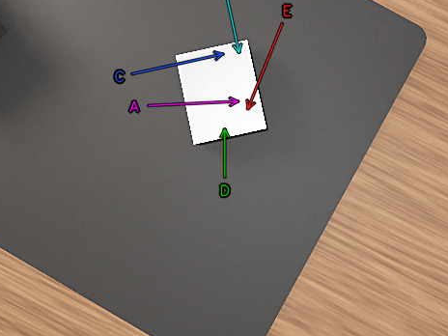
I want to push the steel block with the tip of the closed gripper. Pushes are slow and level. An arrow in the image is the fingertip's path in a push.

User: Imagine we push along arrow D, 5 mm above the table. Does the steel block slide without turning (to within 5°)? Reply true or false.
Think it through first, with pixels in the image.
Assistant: The push goes from (224, 177) to (224, 129).
In the image, it goes mostly up.
The center of mass is at (223, 94).
The push's line passes through the center of mass.
Pushing up, through the center of mass, slides it with almost no turn.
Answer: true
